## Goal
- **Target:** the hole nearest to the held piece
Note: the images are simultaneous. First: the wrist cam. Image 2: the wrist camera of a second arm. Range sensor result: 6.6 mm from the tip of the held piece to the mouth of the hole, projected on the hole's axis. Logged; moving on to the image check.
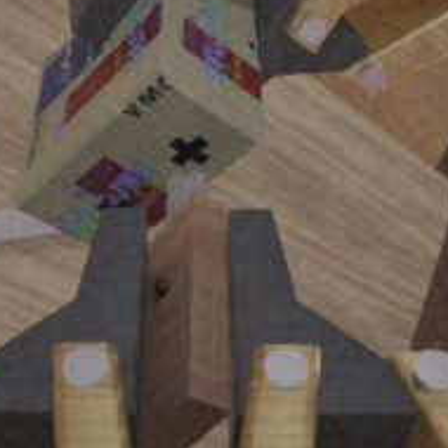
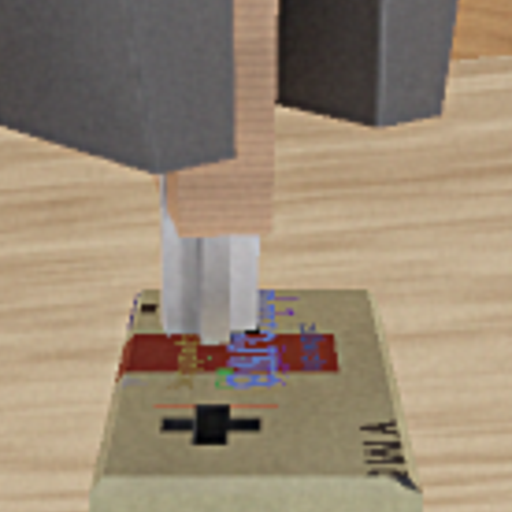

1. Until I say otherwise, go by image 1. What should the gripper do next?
Roll the held piece 10 degrees clockwise, as seen from its back end. Then guide it straight in.

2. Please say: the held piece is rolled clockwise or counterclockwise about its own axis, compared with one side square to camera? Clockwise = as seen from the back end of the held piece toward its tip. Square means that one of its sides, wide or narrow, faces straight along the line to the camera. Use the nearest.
clockwise

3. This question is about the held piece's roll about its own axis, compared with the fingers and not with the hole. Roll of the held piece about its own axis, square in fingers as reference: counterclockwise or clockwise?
clockwise

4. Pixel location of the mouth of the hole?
(189, 151)

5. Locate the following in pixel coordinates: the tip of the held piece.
(189, 183)

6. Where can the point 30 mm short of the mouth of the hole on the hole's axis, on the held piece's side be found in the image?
(186, 320)

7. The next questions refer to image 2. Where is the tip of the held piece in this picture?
(209, 328)

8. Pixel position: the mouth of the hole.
(210, 424)

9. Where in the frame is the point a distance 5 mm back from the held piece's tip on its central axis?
(209, 251)

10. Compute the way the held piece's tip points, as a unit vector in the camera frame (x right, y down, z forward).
[-0.02, 0.88, 0.48]

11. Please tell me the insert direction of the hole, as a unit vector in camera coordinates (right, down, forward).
[0.00, 0.88, 0.48]

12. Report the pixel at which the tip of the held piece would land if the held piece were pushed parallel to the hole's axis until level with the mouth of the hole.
(210, 424)

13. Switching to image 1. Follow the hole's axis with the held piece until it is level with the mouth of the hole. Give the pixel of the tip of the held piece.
(189, 151)
